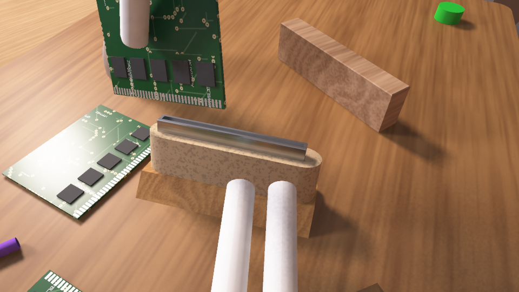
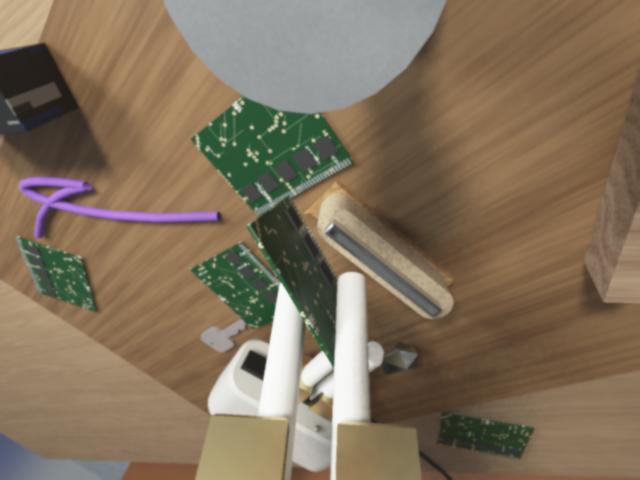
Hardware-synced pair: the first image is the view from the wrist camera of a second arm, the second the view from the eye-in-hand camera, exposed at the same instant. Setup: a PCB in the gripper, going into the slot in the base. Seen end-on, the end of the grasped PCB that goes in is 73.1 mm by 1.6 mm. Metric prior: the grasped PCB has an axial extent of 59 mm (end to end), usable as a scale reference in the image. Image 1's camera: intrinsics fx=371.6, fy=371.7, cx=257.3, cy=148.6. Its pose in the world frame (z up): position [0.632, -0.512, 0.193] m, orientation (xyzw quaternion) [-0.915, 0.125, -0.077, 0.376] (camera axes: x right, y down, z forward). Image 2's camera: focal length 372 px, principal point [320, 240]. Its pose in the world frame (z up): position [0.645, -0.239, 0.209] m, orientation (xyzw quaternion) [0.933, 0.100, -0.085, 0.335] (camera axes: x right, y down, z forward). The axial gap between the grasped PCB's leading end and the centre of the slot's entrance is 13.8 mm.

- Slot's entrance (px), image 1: [231, 131]
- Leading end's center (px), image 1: [164, 100]
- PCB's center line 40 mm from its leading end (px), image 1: [152, 13]
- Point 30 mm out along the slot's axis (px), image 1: [236, 74]
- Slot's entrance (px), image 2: [385, 273]
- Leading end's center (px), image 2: [326, 262]
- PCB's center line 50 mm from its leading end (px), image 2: [311, 308]
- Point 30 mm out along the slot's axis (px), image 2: [392, 308]
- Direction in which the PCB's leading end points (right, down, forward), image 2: [0.13, -0.27, 0.95]
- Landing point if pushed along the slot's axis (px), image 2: [327, 248]
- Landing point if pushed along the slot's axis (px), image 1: [165, 126]
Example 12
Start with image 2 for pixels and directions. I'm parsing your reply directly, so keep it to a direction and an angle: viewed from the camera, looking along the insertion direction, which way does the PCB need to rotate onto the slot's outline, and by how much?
counterclockwise 19°
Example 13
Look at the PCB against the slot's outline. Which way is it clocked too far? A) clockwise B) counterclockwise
A
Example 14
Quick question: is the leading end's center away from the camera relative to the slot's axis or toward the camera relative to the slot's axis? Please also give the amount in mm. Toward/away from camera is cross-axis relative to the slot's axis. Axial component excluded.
Toward, 17 mm
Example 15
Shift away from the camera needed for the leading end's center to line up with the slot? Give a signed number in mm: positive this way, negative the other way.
17
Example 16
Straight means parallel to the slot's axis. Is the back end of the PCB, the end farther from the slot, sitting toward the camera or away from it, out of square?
Toward the camera
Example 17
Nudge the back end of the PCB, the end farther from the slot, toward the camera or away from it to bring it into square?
Away from it
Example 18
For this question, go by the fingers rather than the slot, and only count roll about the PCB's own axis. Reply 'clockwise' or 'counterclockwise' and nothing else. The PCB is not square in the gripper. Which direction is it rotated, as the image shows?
counterclockwise
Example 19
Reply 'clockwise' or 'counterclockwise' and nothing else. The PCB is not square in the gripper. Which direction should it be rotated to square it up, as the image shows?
clockwise
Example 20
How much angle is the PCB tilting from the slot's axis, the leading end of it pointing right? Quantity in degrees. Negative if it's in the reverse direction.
3
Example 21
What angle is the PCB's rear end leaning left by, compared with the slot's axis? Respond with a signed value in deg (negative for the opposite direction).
3
